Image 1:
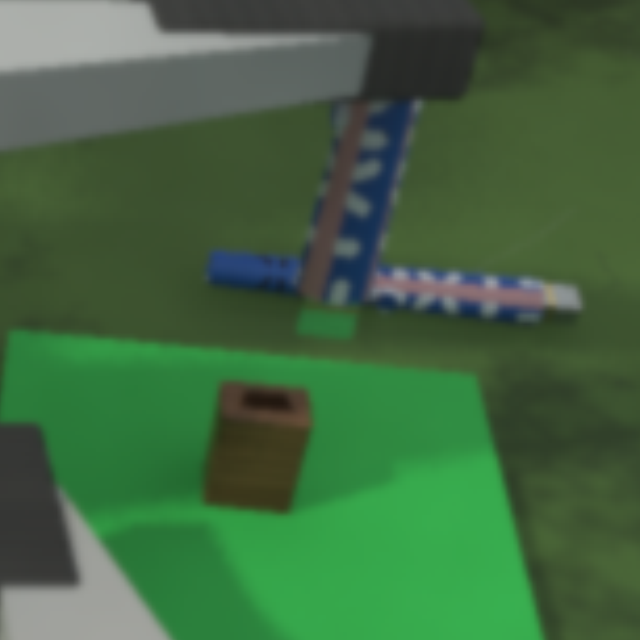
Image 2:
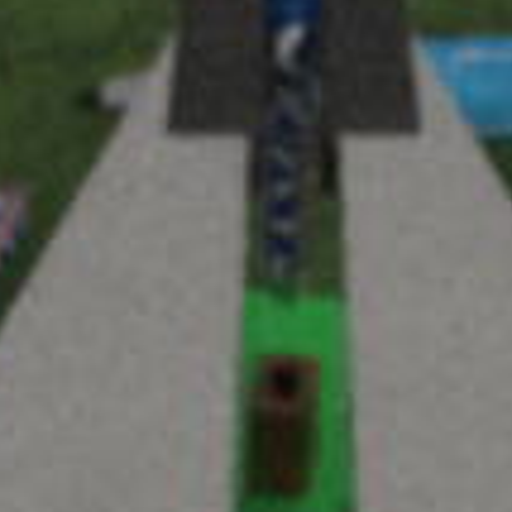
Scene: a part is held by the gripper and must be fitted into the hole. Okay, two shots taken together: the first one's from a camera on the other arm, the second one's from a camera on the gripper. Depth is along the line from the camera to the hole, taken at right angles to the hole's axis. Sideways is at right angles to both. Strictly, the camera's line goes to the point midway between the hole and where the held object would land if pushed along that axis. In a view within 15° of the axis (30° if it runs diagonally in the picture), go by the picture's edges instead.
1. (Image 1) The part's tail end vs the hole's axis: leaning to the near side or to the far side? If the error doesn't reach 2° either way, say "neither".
neither
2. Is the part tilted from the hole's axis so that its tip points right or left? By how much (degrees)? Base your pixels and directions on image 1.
0°
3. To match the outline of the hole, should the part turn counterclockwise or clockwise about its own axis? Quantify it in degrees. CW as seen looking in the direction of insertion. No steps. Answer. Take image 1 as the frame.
2° counterclockwise
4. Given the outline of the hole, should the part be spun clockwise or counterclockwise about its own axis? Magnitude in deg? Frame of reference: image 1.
2° counterclockwise
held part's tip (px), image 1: [322, 328]
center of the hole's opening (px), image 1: [266, 400]
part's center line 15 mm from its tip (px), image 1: [353, 211]
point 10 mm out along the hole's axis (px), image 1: [283, 328]
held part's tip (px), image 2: [286, 290]
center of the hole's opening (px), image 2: [284, 381]
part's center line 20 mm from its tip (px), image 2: [290, 148]
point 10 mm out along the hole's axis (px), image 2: [284, 316]
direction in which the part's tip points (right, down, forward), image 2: [-0.02, 0.86, 0.52]
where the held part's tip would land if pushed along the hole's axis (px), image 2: [286, 356]
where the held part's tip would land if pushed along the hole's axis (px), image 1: [303, 401]
